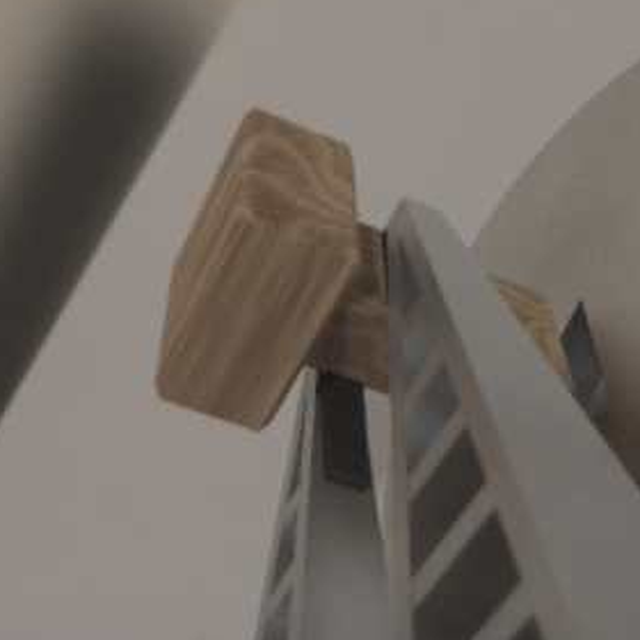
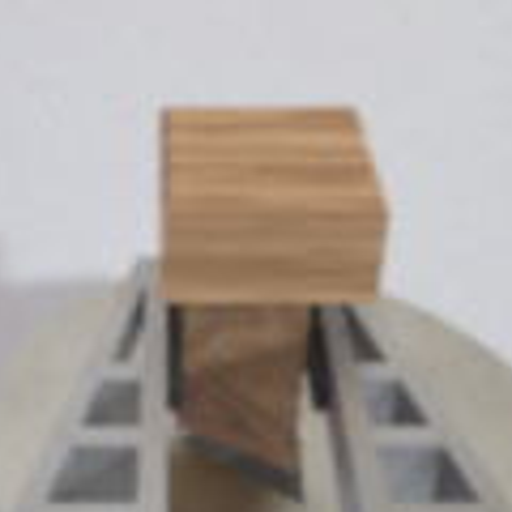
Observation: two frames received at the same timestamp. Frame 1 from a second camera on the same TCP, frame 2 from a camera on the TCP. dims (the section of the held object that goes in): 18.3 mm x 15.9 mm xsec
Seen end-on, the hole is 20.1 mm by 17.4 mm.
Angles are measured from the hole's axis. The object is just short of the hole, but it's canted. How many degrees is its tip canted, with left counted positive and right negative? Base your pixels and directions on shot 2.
-7°
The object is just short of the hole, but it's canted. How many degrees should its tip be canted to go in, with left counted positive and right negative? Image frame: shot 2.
+7°
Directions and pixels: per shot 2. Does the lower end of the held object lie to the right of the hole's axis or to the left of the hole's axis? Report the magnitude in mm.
left, 2.0 mm
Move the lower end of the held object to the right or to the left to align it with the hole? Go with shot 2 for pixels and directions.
right
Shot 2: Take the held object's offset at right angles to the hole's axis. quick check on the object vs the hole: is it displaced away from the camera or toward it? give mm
away from the camera, 1.5 mm
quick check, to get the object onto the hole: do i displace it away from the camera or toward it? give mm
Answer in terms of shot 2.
toward the camera, 1.5 mm
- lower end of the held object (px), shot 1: [537, 372]
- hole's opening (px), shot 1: [563, 382]
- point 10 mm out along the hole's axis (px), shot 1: [496, 347]
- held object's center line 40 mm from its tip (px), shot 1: [228, 256]
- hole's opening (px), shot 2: [259, 448]
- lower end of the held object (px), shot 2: [250, 425]
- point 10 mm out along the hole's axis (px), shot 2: [272, 395]
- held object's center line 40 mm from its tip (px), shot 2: [265, 175]
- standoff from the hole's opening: 2.4 mm
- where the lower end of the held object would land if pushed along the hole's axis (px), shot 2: [247, 437]
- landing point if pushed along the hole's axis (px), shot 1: [552, 380]
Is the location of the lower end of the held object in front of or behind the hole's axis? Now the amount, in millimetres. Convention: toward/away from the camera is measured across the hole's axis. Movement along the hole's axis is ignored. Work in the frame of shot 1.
behind, 2.4 mm
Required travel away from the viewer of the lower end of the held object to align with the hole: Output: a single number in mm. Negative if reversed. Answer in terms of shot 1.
-2.4
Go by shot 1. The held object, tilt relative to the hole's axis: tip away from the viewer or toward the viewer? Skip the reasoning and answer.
toward
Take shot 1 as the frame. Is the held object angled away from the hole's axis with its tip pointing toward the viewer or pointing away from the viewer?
toward
